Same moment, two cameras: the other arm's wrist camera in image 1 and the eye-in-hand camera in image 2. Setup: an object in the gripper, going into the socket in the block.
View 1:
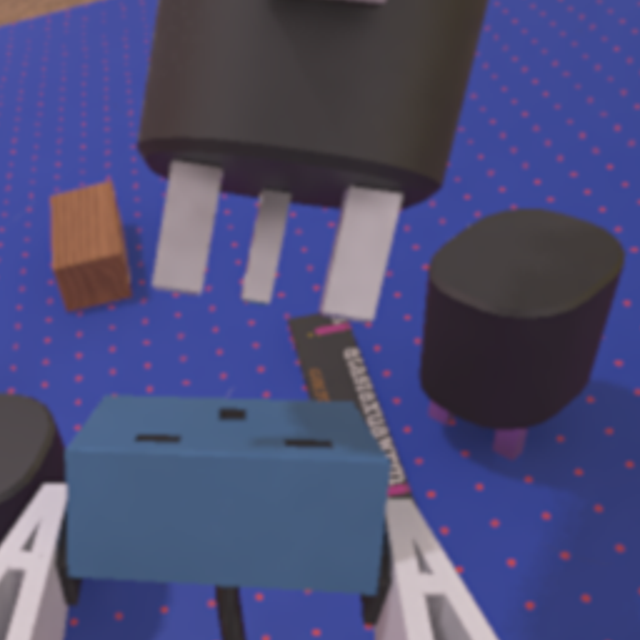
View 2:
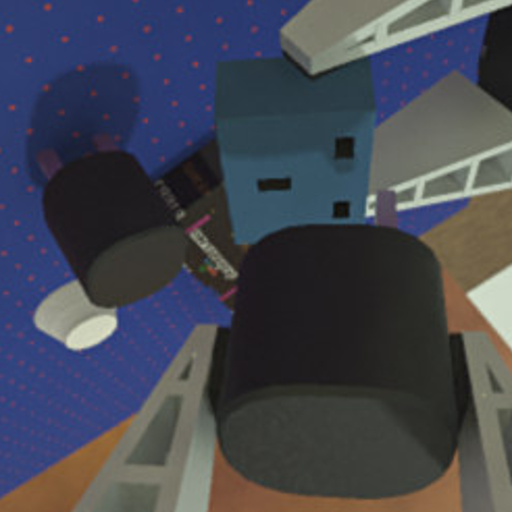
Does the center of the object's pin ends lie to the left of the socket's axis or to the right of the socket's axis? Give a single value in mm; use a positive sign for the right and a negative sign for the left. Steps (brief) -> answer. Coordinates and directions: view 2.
Tip at (339, 236), socket at (304, 183)
Gap along the axis ≈ 19.5 mm
Pushed straight in, it lands at (334, 174)
Its miss has a component of 30.3 px to the right
Scale that way ≈ 4.07 px/mm
Offset = 30.3 / 4.07 = 7.4 mm
=> 7.4
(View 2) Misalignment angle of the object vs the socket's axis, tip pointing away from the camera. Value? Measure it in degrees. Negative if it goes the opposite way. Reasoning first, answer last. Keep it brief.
Tip at (339, 236)
50 mm back along its center line: (334, 424)
If it were straight, that would be at (356, 442)
The difference has a component of 14.5 px nearer to the camera
At about 1.95 px/mm, that's 14.5 / 1.95 = 7.4 mm
Its back end leans asin(7.4 / 50) = 9° that way, so its tip points further from the camera
=> 9
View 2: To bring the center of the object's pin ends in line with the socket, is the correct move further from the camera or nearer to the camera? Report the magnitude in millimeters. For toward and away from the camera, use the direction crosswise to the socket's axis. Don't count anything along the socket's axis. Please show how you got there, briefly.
View 2: tip at (339, 236), socket at (304, 183)
View 1: tip at (256, 304), socket at (232, 425)
Let g be the gap along the axis, d the offset away from view 2's camera, and s the offset to the right in view 2
s ≈ 7.4 mm
In view 2 it looks 12.7 mm out along the axis: 0.73 g + 0.68 d - 0.02 s = 12.7
In view 1 it looks 2.5 mm across the axis (right is positive): -1.0 d + 0.06 s = 2.5
Solving: g = 19.5 mm, d = -2.1 mm
=> 2.1 mm further
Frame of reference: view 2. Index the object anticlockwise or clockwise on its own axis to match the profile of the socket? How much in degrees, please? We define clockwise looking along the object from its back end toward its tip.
1 deg clockwise
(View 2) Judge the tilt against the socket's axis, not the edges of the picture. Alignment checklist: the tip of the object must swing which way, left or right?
left
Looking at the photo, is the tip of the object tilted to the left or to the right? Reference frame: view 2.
To the right.
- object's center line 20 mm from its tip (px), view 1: (286, 153)
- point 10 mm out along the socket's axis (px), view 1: (235, 362)
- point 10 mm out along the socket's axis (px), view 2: (306, 213)
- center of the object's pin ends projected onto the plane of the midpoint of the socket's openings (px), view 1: (249, 437)
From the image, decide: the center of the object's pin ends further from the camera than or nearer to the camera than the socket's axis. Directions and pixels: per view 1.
nearer
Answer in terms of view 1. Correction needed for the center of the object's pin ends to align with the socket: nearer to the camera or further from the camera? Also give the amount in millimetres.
7.3 mm further
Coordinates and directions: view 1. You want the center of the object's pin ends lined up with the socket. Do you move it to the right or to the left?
left
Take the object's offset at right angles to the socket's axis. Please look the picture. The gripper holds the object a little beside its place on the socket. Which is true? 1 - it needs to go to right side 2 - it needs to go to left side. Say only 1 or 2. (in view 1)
2
